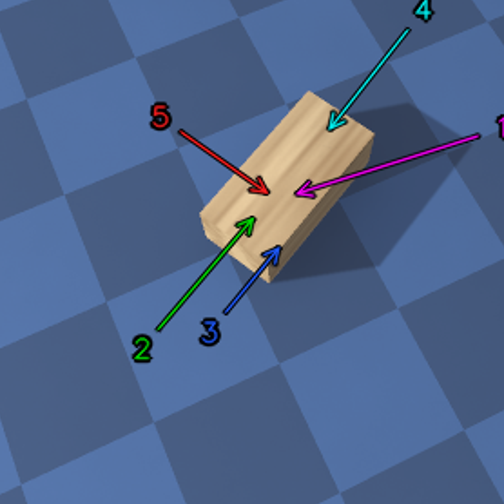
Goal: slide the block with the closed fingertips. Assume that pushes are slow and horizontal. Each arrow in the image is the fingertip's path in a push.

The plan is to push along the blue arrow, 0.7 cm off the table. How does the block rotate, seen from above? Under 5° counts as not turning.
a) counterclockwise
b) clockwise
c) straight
a
